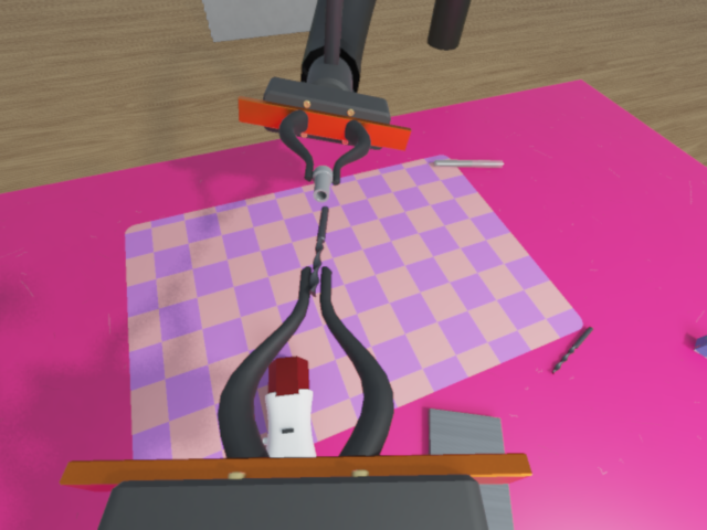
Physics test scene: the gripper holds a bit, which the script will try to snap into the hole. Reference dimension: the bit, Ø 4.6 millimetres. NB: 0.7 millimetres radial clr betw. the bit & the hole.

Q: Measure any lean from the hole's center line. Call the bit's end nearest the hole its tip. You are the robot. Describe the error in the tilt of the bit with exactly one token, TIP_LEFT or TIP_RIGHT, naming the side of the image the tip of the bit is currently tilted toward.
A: TIP_RIGHT

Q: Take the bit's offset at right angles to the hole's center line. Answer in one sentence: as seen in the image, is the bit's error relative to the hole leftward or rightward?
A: Its error is rightward.

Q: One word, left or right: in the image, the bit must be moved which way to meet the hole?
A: left

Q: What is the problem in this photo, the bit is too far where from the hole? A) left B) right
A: B

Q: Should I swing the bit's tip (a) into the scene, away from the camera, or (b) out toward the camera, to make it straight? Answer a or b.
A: b
